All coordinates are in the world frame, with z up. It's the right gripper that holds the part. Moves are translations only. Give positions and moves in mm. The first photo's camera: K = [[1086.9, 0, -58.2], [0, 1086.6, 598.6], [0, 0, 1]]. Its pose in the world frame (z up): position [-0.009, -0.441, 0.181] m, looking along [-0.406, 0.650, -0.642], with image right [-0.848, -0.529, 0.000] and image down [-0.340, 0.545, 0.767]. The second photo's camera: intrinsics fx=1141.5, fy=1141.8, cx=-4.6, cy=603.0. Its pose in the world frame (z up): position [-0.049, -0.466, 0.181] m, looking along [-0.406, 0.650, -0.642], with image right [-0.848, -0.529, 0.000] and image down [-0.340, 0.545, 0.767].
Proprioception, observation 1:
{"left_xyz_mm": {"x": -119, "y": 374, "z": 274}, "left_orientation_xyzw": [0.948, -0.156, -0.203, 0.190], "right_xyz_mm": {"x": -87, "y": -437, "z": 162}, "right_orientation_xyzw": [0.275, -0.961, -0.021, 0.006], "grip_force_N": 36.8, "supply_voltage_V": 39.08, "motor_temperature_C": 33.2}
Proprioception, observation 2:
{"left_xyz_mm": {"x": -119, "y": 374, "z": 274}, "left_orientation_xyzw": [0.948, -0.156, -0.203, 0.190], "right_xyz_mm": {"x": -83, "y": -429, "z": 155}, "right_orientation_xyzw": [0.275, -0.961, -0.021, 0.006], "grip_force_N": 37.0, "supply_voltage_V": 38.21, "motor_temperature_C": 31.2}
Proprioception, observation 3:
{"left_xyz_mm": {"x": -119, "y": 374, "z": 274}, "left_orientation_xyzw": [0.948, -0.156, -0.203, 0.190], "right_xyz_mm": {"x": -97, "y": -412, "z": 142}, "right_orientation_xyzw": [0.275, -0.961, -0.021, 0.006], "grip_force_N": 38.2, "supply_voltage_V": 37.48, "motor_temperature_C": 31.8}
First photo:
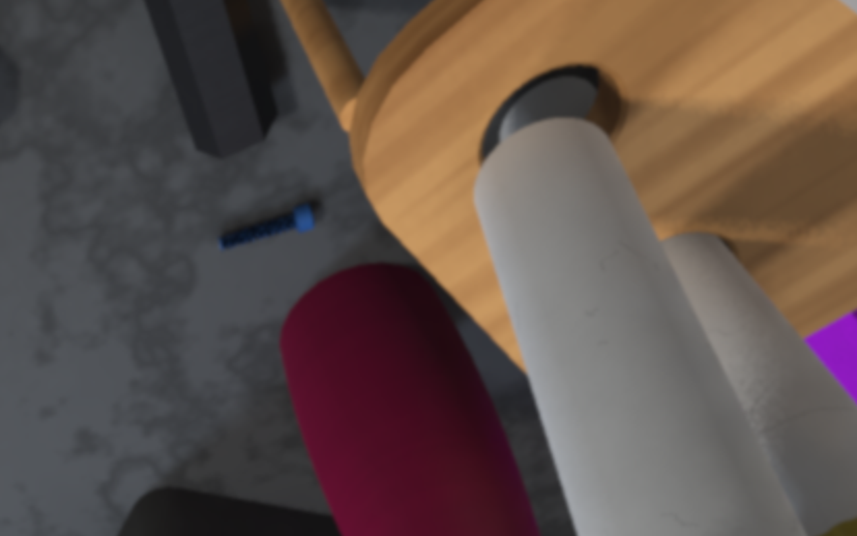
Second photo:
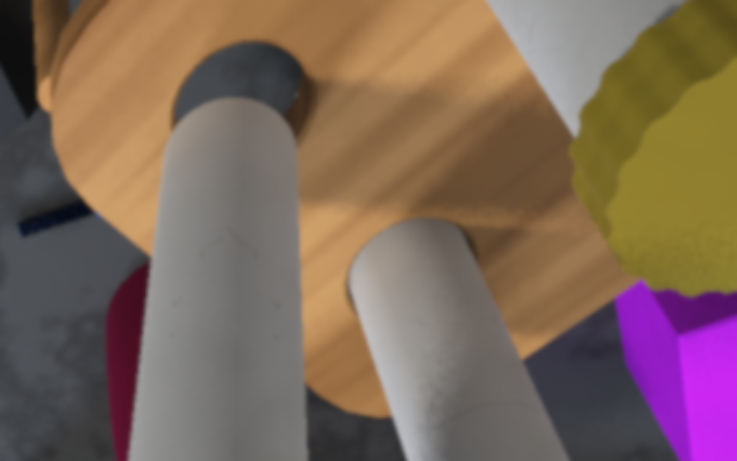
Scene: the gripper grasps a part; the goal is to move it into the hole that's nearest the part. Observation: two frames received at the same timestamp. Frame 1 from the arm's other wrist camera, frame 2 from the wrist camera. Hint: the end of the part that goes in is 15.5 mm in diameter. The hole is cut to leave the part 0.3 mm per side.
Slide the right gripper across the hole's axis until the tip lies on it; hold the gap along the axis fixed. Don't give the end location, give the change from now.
{"x": 0, "y": -4, "z": 0}
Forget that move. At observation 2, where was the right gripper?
{"x": -83, "y": -429, "z": 155}
